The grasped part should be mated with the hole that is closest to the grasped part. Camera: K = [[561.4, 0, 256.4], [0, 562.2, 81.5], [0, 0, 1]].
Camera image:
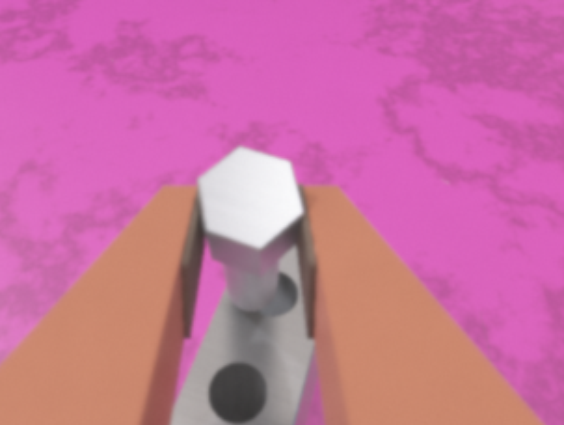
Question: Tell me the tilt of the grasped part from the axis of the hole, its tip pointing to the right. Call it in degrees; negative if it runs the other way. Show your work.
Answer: Tip at (251, 284)
50 mm back along its center line: (250, 229)
If it were straight, that would be at (250, 164)
The difference has a component of 1.6 px to the right
At about 4.24 px/mm, that's 1.6 / 4.24 = 0.4 mm
Its back end leans asin(0.4 / 50) = 0° that way
Final answer: 0

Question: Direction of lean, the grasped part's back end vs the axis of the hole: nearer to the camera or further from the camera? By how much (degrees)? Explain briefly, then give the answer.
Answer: If it were straight, the grasped part would be seen about 34° from end-on
It's seen about 13° from end-on
Its back end leans 34 - 13 = 21° nearer to the camera, so its tip points further from the camera
Final answer: nearer, 21°
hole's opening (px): (272, 292)
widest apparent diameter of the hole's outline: 51 px
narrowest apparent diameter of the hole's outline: 46 px
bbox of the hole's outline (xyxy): [247, 270, 298, 316]
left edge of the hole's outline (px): (247, 292)
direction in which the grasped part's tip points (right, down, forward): [0.00, 0.55, 0.84]
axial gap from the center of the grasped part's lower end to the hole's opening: 4.6 mm
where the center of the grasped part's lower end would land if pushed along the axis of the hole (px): (251, 293)
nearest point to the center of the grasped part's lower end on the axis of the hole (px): (273, 283)
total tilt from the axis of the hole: 20°
